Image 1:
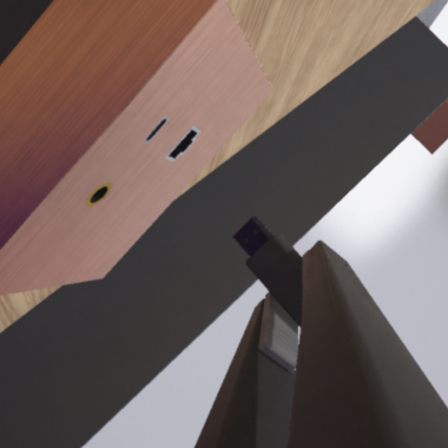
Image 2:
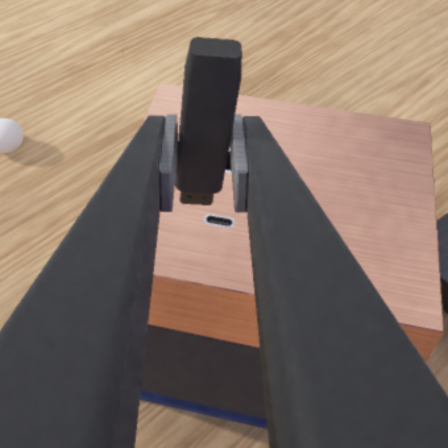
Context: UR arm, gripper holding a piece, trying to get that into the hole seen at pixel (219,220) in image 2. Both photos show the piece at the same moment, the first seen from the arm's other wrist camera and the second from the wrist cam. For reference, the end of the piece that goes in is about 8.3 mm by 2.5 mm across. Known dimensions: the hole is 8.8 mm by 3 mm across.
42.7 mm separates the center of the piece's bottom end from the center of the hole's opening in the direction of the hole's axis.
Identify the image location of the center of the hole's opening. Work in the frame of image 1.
[156, 129]
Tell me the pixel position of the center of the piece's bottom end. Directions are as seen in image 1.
[243, 225]
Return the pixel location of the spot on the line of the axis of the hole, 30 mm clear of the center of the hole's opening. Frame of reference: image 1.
[228, 200]
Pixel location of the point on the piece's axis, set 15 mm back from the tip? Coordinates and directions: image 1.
[283, 272]
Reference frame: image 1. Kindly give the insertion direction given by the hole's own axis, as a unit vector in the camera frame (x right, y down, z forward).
[-0.72, -0.70, 0.01]
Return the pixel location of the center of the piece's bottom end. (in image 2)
[196, 201]
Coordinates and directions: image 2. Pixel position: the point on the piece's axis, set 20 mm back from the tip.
[203, 145]
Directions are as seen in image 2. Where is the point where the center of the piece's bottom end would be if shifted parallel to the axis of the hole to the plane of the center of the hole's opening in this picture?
[196, 293]
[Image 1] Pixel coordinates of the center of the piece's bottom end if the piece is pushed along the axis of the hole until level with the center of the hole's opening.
[119, 104]
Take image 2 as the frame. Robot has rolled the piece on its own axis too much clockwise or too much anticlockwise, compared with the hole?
anticlockwise
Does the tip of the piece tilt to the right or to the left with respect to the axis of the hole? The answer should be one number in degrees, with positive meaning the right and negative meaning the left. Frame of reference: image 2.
-5
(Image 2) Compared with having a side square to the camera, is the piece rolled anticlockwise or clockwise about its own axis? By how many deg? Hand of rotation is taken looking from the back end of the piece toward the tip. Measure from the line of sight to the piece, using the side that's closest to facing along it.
anticlockwise, 5 degrees
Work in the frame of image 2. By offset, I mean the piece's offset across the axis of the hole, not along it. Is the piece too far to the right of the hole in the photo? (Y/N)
N
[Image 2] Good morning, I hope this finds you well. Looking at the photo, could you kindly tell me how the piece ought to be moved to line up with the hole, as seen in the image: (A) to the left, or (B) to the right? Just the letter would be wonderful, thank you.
B
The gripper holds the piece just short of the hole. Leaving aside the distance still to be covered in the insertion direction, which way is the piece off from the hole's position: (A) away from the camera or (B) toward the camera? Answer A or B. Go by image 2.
B
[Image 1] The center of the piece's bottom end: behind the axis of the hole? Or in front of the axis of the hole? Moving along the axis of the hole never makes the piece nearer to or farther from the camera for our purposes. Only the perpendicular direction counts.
in front
